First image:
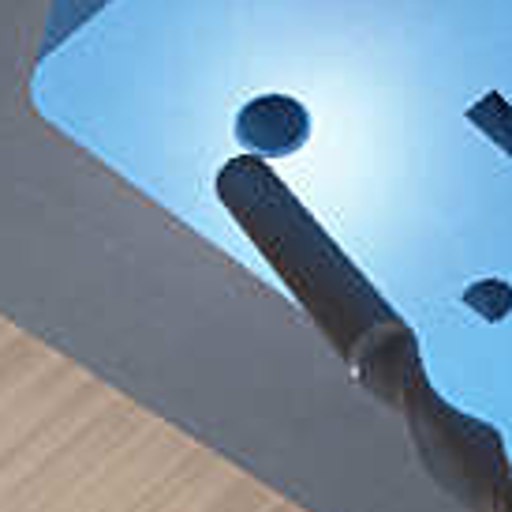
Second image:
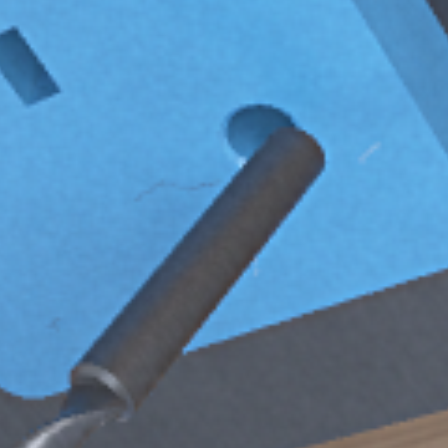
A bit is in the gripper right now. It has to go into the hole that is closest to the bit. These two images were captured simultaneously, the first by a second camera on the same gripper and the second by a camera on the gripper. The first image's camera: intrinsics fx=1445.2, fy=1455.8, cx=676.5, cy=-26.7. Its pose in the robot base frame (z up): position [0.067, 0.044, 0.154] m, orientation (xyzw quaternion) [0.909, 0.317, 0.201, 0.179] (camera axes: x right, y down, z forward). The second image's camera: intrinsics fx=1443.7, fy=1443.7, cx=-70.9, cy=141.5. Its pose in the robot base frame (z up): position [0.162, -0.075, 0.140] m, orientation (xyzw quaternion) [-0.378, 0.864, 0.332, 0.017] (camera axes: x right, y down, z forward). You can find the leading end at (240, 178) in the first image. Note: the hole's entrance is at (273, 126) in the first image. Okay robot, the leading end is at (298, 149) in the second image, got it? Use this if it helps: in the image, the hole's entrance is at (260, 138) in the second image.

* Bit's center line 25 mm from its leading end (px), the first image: (346, 307)
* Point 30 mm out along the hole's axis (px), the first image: (278, 336)
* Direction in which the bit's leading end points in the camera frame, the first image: [-0.57, -0.30, 0.76]
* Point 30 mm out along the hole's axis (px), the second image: (218, 369)
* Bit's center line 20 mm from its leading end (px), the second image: (183, 291)
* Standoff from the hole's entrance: 4.3 mm
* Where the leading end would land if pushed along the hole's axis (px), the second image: (302, 121)
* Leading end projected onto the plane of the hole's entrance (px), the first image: (241, 152)

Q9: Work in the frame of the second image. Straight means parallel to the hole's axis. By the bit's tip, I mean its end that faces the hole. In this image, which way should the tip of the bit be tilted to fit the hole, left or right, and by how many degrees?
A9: Left, 20 degrees

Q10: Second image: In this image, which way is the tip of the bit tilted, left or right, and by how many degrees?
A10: Right, 20 degrees

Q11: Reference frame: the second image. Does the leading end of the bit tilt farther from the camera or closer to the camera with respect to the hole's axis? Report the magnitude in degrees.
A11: 5 degrees closer

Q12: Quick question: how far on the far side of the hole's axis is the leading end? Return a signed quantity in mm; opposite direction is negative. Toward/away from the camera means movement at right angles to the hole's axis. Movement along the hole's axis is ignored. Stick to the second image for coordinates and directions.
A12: -2.4

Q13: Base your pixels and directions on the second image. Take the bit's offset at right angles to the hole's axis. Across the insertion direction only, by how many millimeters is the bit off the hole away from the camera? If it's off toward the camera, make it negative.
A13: -2.4 mm
